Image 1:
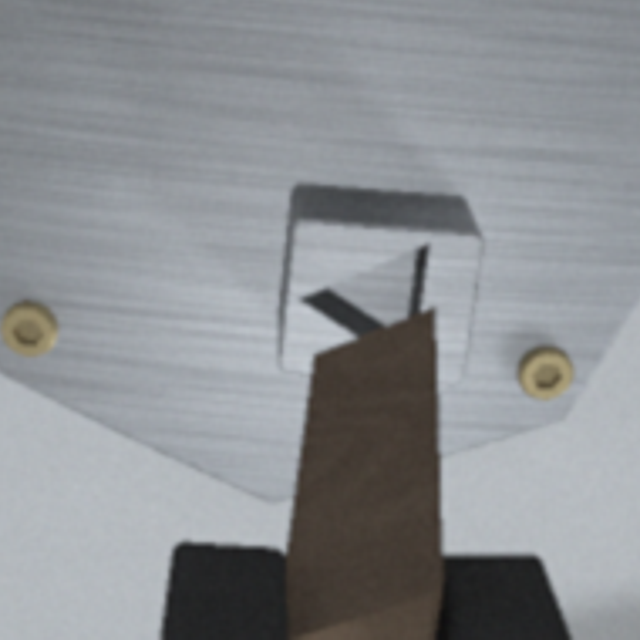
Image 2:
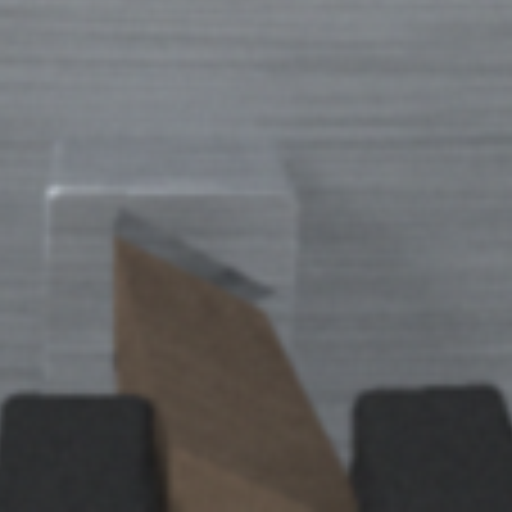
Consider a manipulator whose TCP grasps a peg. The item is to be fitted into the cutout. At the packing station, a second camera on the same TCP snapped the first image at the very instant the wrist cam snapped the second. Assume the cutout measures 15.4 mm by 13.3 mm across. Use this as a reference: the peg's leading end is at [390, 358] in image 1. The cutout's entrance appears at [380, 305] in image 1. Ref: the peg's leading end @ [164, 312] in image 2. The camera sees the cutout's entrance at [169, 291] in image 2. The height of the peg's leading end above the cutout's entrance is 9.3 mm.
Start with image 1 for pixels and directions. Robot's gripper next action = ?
Tilt the peg's rear end 6° right and 4° toward the camera, pivoting on its tip. Shift the peg 2.2 mm toward the camera. Then slide it straight in.
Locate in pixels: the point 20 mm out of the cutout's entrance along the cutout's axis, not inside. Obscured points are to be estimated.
[395, 383]
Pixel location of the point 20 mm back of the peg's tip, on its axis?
[386, 465]
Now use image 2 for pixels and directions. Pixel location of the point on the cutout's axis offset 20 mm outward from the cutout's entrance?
[173, 394]
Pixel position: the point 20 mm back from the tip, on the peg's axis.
[192, 399]
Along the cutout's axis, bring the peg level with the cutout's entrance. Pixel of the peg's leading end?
[162, 268]
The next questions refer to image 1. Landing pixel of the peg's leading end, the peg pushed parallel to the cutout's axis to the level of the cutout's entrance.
[383, 323]
